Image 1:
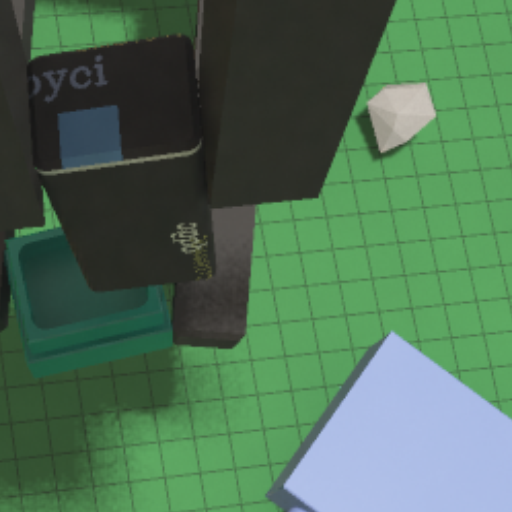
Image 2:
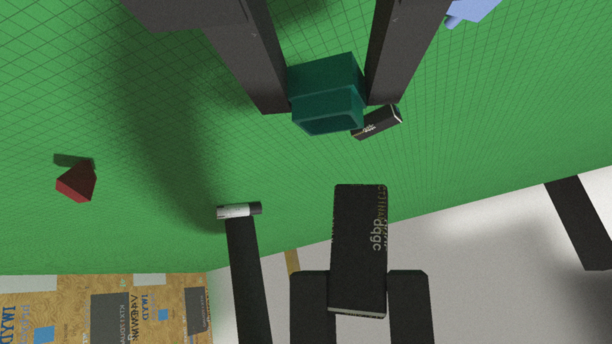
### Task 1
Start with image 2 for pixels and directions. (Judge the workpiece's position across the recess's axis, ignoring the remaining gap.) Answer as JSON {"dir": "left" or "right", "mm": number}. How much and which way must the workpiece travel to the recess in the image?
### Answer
{"dir": "left", "mm": 12}

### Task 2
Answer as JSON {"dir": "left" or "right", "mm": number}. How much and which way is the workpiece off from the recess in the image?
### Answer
{"dir": "right", "mm": 12}

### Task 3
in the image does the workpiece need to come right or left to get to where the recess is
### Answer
left

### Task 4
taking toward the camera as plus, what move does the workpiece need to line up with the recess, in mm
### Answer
+2 mm

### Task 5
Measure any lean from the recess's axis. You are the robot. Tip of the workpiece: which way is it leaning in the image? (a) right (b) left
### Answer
a

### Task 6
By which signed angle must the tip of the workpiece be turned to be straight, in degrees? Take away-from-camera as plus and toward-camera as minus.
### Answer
-3°

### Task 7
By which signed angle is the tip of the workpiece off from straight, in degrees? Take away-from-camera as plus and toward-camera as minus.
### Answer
+3°

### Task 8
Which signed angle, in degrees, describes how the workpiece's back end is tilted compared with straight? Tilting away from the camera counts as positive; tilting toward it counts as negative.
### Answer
-3°
